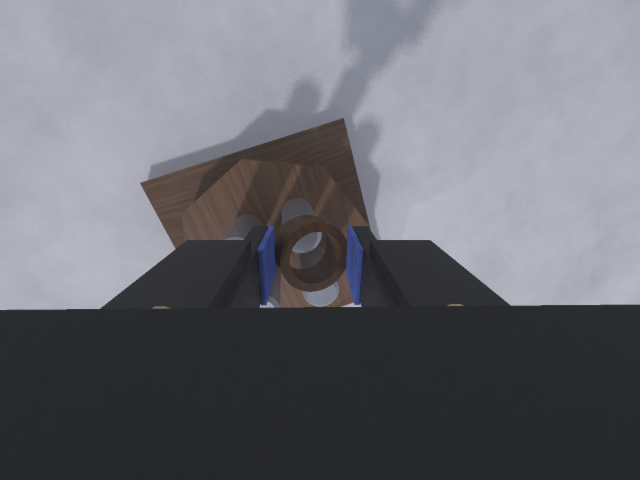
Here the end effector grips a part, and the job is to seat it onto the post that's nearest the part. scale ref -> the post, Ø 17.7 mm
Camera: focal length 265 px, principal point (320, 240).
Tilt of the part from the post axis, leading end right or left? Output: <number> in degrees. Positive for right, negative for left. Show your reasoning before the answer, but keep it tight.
Leading end at (304, 246)
10 mm back along its center line: (312, 254)
If it were straight, that would be at (306, 256)
The difference has a component of 6.5 px right
At about 2.8 px/mm, that's 6.5 / 2.8 = 2.3 mm
Its rear end leans asin(2.3 / 10) = 13° that way, so its leading end points left
So: -13
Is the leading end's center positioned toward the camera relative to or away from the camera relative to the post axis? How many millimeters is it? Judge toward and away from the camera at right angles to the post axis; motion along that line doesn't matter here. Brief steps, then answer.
Leading end at (304, 246), post at (302, 235)
Gap along the axis ≈ 12.8 mm
Pushed straight on, it lands at (302, 236)
Its miss has a component of 0.2 px away from the camera
Scale that way ≈ 2.17 px/mm
Offset = 0.2 / 2.17 = 0.1 mm
So: away, 0.1 mm
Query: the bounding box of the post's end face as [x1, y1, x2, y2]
[286, 220, 317, 250]
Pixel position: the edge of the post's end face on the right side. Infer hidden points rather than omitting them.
(317, 232)
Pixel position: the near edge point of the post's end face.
(299, 221)
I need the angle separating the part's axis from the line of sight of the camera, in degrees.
25°
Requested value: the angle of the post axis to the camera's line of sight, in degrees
19°
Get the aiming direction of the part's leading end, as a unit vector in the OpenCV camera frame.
[-0.35, -0.28, 0.89]
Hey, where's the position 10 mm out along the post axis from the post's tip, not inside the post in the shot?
(303, 243)
